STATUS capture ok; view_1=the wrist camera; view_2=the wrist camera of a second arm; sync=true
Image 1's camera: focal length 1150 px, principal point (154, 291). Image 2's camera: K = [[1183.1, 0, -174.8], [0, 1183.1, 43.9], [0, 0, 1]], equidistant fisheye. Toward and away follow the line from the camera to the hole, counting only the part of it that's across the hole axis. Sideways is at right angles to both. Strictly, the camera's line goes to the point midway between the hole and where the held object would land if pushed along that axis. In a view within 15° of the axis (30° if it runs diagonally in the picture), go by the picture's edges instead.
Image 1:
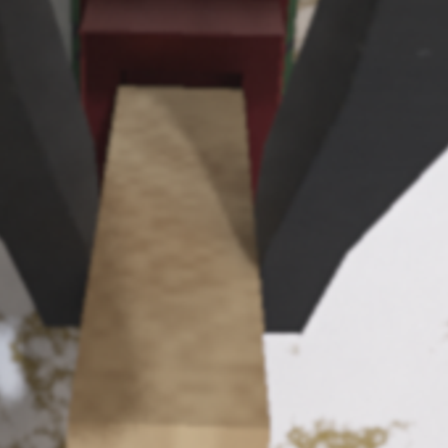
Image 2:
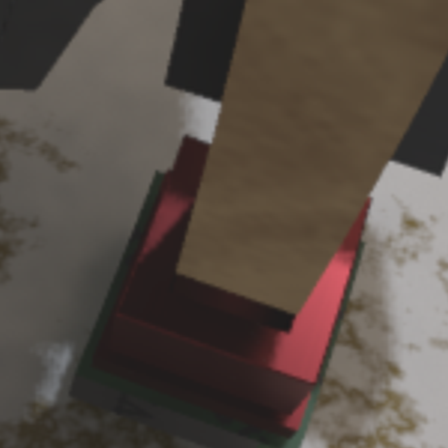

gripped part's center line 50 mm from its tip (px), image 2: (322, 71)
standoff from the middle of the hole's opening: 7.5 mm
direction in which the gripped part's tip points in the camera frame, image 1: [0.03, -0.52, 0.85]
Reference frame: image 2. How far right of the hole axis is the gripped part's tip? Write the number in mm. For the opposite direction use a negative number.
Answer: -0.1
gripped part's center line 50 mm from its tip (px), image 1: (173, 310)
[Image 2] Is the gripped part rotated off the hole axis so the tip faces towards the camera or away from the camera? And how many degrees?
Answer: 0°
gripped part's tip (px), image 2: (256, 236)
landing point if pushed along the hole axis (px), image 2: (249, 253)
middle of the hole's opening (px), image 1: (180, 128)
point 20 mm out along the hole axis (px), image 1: (178, 180)
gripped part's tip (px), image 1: (179, 145)
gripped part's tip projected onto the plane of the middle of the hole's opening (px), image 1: (179, 126)
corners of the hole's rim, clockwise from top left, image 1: (120, 69), (243, 72), (236, 183), (120, 180)
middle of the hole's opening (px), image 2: (249, 255)
